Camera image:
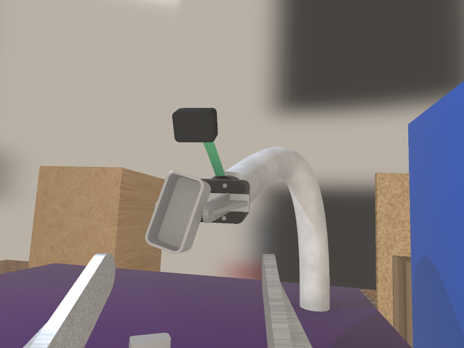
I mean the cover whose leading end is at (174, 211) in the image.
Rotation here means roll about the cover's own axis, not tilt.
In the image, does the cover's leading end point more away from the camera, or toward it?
Toward

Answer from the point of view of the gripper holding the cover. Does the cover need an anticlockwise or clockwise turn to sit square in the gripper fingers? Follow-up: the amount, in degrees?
16 degrees clockwise

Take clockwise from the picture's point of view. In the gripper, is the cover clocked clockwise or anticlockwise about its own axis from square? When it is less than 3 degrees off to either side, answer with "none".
Clockwise

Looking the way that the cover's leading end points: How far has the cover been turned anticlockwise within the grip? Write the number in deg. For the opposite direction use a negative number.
16
